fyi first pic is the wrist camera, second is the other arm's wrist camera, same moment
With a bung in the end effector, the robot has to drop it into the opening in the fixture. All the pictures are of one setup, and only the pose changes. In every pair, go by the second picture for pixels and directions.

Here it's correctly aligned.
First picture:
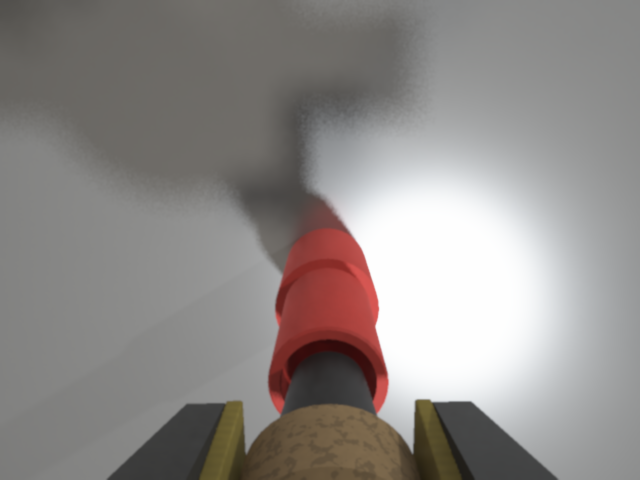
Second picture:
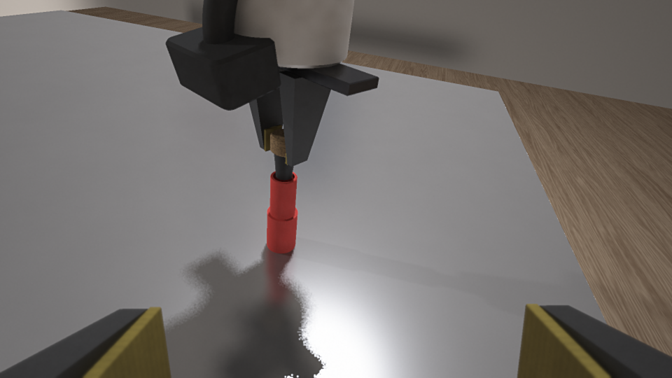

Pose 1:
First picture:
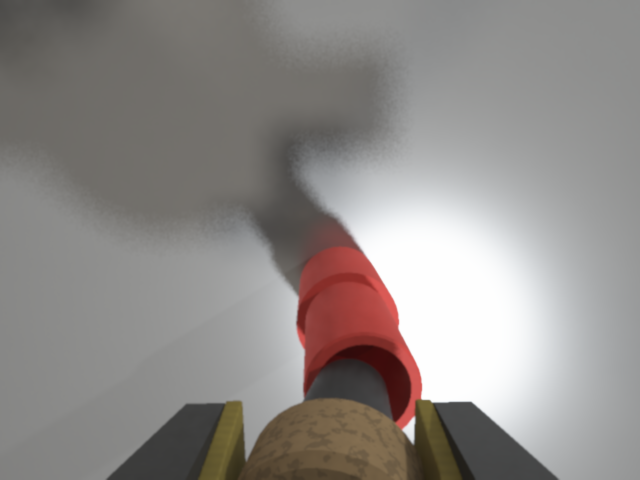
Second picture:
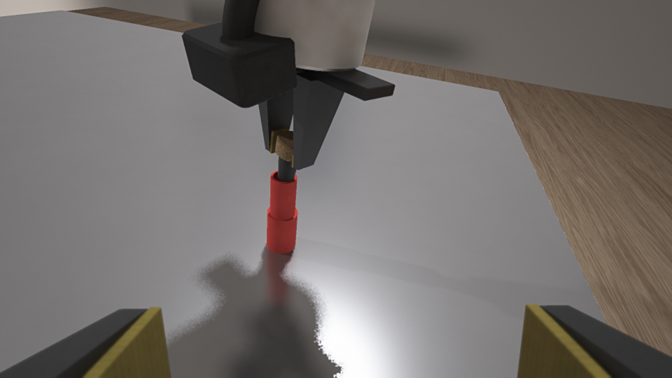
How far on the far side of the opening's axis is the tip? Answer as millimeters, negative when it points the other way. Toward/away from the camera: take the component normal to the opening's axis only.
-1.6
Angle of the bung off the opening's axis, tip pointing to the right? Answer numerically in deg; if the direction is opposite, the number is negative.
-5
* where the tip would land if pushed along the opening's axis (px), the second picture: [286, 177]
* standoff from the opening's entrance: 1.0 mm

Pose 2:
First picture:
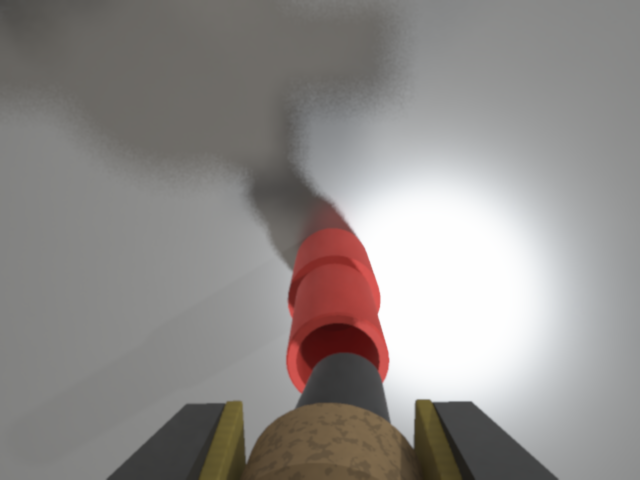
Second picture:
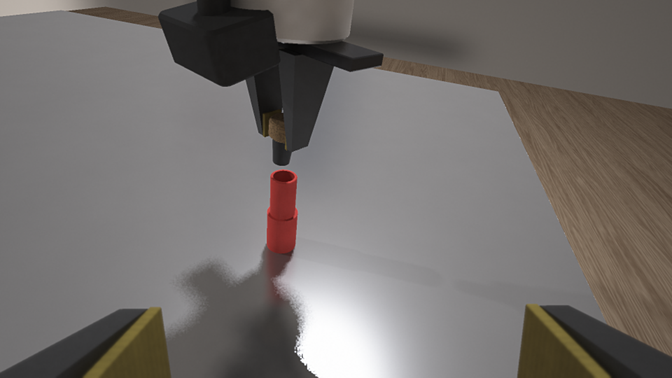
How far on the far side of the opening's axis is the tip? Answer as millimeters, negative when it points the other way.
-0.8
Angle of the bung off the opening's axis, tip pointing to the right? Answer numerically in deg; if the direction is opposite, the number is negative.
-3
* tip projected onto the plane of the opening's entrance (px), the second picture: [280, 176]
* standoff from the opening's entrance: 12.2 mm

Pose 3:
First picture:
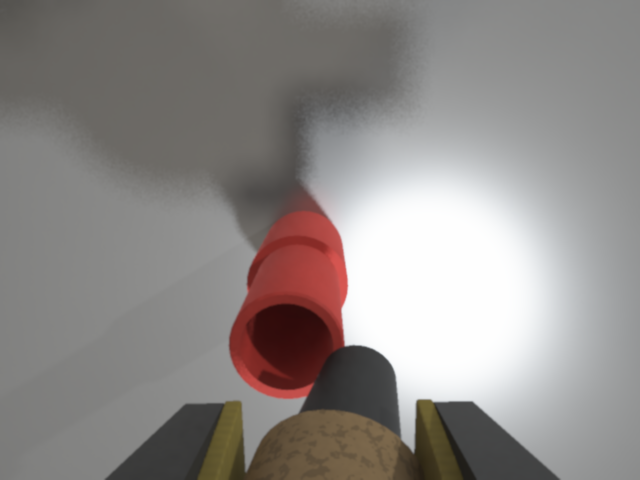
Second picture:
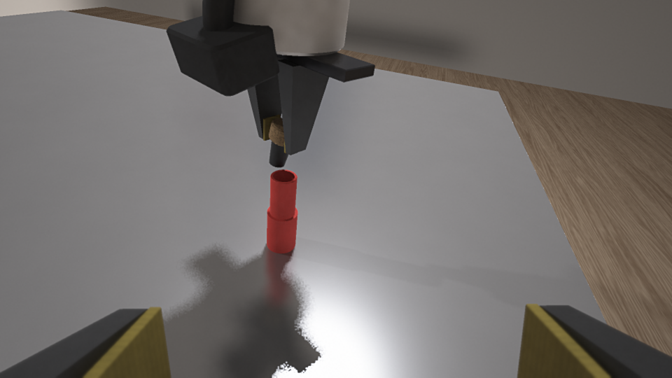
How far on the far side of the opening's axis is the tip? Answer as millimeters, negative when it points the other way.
+10.0
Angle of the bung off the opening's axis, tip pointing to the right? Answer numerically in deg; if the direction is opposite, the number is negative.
-10
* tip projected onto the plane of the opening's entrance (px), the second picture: [276, 168]
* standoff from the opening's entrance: 4.4 mm

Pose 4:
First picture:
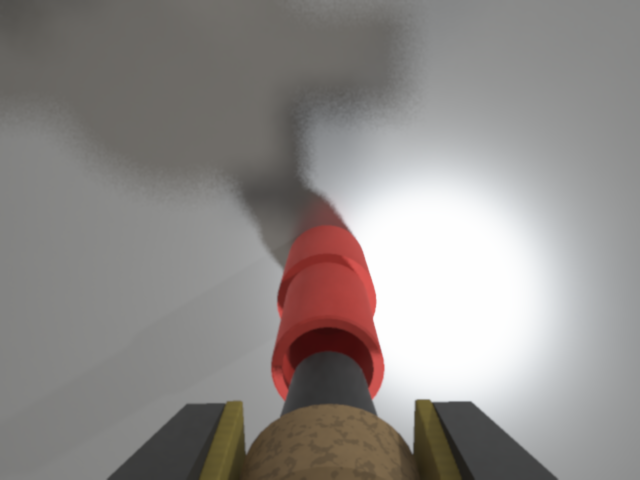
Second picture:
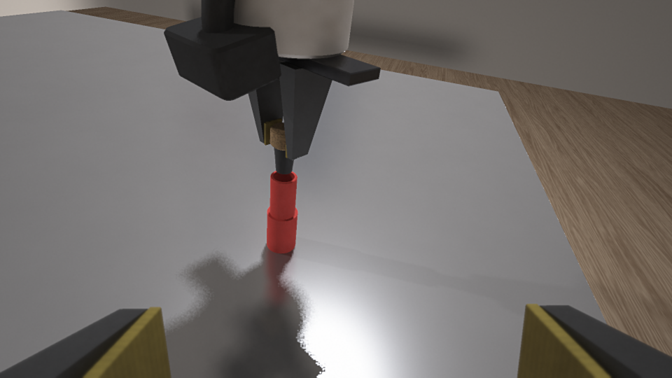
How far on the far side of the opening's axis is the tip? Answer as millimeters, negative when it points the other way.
0.0
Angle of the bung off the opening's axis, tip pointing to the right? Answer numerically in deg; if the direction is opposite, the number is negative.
0
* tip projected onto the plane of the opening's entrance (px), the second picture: [283, 176]
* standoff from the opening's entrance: 4.9 mm
